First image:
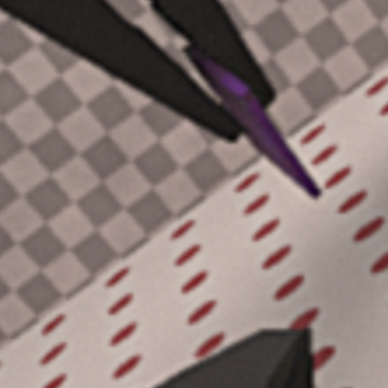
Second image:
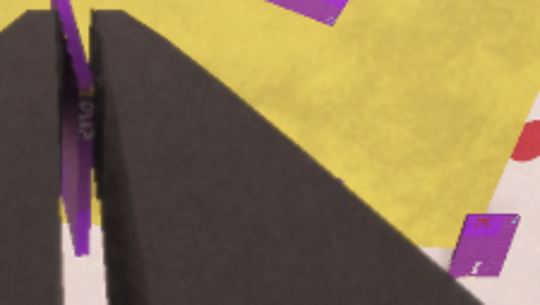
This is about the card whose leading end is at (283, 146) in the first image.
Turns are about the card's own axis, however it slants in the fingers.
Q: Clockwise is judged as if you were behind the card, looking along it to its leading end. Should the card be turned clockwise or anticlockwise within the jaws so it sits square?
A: Clockwise
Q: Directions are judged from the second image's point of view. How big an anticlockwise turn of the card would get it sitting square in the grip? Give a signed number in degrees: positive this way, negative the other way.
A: -9
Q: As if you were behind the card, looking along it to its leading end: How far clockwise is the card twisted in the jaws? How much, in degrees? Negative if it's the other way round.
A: -9
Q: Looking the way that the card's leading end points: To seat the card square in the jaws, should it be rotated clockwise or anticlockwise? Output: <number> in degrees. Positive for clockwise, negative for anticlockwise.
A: +9
